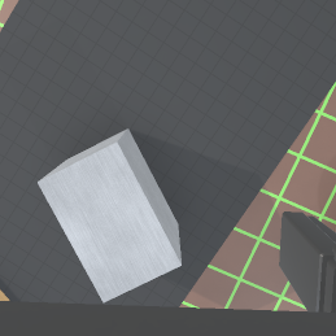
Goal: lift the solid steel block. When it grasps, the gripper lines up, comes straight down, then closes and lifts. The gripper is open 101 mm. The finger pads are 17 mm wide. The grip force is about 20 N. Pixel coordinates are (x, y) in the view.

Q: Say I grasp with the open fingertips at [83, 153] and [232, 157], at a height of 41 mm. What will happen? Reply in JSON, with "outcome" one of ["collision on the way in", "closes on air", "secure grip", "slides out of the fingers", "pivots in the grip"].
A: {"outcome": "collision on the way in"}
